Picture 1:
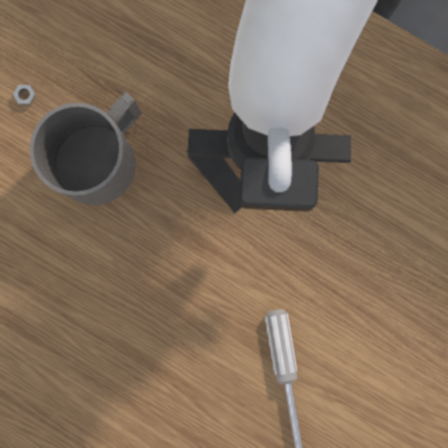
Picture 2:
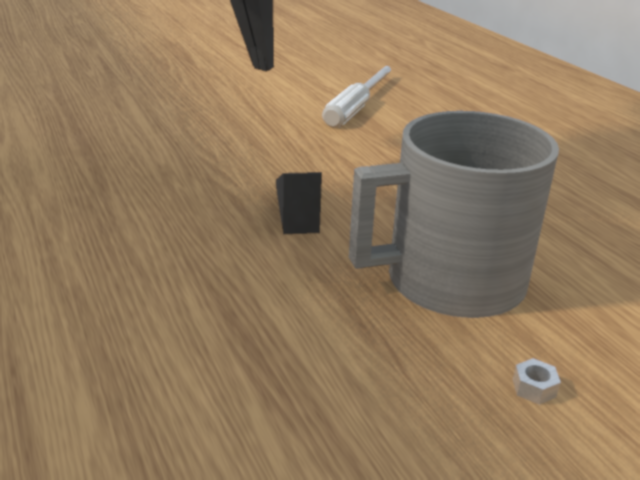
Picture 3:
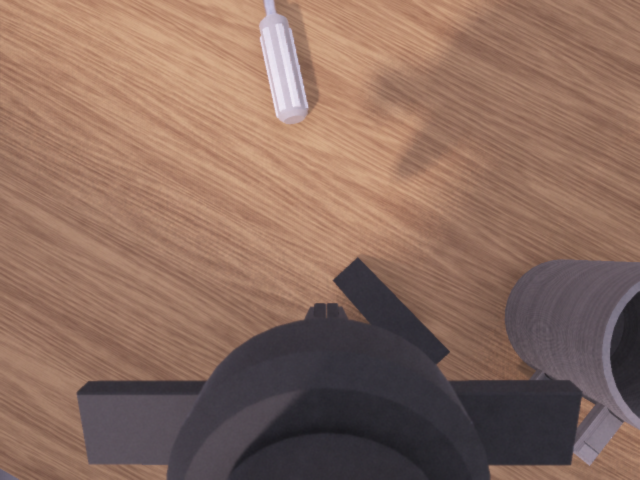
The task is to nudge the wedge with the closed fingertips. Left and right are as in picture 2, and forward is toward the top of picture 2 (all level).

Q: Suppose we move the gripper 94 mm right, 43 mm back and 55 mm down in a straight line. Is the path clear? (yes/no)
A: yes
